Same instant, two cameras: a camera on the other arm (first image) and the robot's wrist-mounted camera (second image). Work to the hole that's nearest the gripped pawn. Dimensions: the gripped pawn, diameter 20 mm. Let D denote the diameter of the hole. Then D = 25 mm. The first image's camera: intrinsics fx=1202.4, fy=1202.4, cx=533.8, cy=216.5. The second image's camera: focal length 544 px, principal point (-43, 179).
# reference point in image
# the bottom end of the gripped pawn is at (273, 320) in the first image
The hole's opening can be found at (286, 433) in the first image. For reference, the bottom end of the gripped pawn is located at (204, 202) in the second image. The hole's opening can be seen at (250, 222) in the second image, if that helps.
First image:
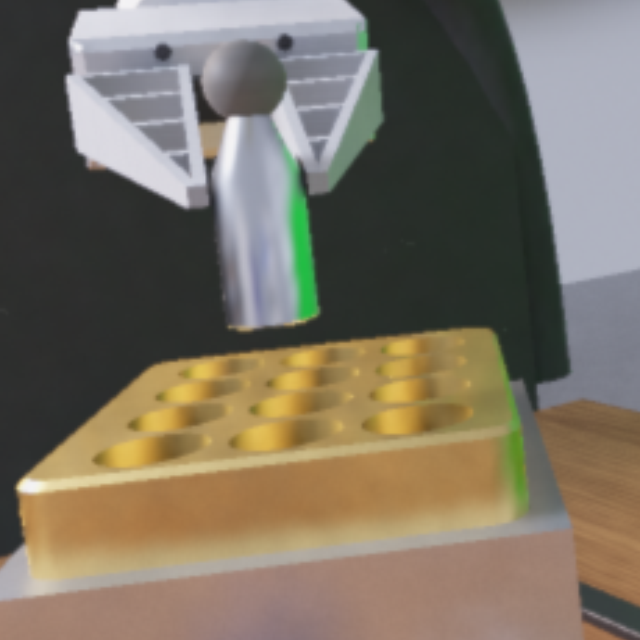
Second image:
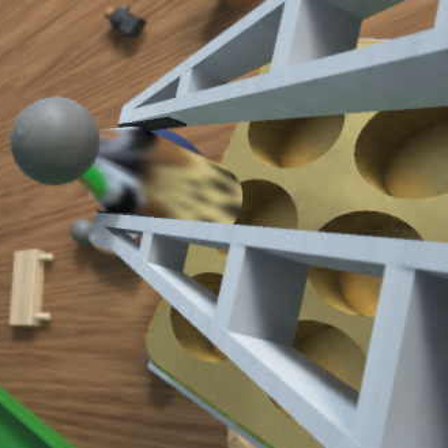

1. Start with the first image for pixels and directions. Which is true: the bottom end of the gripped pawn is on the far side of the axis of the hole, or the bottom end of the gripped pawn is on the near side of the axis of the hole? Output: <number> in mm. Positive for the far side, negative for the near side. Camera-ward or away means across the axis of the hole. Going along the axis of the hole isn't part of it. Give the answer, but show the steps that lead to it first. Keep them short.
The first image: leading end at (273, 320), hole at (286, 433)
The second image: leading end at (204, 202), hole at (250, 222)
Let g be the gap along the axis, d the offset away from the first image's camera, and s the offset to the right in the first image
s ≈ 0.2 mm
In the first image it looks 24.8 mm out along the axis: 0.97 g + 0.24 d = 24.8
In the second image it looks 11.1 mm out along the axis: 0.51 g - 0.84 d - 0.16 s = 11.1
Solving: g = 25.1 mm, d = 2.0 mm
So: +2.0
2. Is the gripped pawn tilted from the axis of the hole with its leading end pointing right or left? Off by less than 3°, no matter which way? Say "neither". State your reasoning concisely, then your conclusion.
Leading end at (273, 320)
50 mm back along its center line: (246, 93)
If it were straight, that would be at (245, 93)
The difference has a component of 0.5 px right
At about 4.74 px/mm, that's 0.5 / 4.74 = 0.1 mm
Its back end leans asin(0.1 / 50) = 0° that way
So: neither
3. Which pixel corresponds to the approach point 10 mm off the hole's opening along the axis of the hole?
(280, 389)
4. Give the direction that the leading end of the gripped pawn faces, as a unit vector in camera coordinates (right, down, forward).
[0.10, 0.99, 0.09]
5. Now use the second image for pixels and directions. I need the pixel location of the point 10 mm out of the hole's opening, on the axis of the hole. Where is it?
(230, 213)
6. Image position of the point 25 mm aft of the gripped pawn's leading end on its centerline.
(141, 176)
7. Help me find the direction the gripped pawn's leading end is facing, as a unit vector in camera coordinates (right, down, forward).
[0.82, 0.26, 0.52]
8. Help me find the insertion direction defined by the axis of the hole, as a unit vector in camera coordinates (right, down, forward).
[0.82, 0.26, 0.52]
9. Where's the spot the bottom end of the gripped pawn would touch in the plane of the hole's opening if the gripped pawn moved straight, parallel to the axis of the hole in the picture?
(257, 223)
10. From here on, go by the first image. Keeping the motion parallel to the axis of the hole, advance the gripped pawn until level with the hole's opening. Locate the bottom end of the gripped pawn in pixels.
(286, 431)
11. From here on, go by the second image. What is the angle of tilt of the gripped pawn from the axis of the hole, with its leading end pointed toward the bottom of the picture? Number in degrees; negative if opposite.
0
